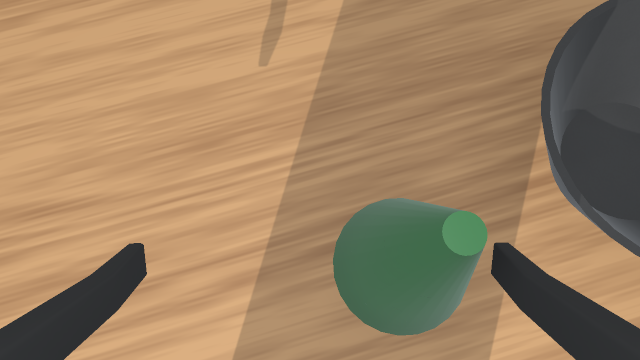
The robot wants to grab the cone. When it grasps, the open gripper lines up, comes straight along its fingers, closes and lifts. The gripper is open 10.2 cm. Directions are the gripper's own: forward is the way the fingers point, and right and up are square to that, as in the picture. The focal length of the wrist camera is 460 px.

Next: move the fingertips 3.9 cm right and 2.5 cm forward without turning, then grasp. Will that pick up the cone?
Yes.

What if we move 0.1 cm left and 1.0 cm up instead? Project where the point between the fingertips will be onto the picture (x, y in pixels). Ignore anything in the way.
(316, 226)

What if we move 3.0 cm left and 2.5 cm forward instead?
(231, 229)

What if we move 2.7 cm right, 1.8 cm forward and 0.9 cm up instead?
(401, 209)
